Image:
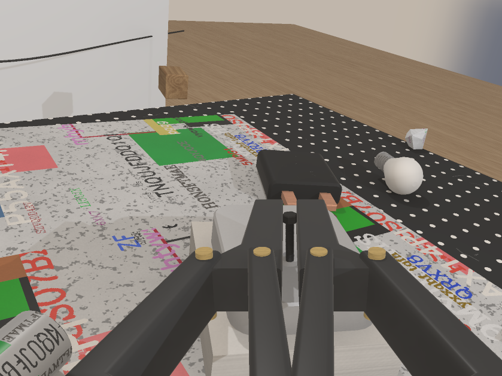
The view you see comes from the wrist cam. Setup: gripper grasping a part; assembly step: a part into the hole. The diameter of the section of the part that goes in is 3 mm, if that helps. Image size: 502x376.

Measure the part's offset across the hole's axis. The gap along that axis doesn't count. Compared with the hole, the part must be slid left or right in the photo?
Left
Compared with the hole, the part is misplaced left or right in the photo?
Right
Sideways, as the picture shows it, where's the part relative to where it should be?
Too far right
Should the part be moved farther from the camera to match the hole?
Yes
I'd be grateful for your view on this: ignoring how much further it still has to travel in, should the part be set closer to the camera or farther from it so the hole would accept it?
farther
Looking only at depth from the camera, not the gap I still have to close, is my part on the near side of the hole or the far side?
It's on the near side.
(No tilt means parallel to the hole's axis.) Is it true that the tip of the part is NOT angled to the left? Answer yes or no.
yes
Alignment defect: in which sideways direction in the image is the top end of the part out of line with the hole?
Left
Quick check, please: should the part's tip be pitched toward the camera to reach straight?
No
